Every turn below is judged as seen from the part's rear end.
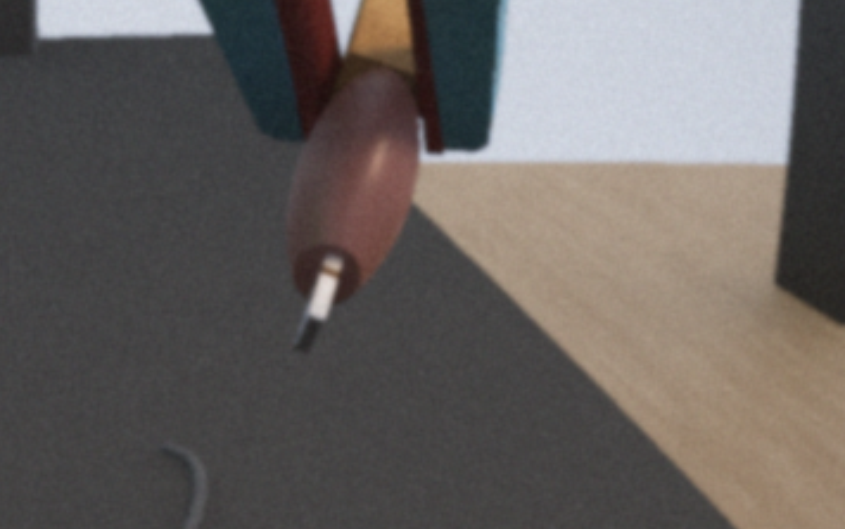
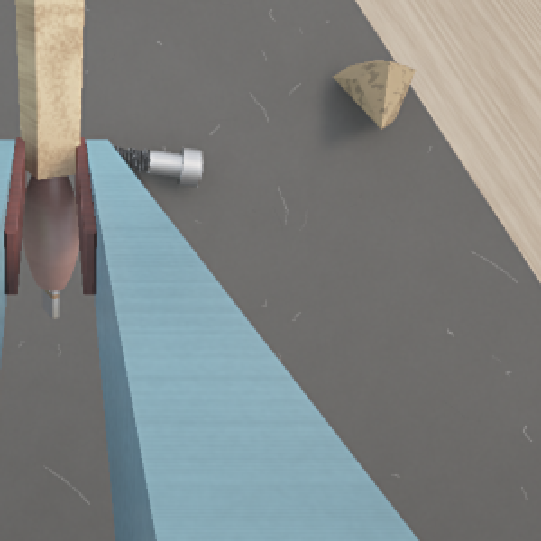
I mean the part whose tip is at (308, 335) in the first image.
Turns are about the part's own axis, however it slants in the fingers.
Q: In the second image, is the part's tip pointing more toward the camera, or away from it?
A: away
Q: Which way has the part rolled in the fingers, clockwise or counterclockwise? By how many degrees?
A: 23 degrees counterclockwise
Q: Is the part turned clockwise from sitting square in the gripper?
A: no
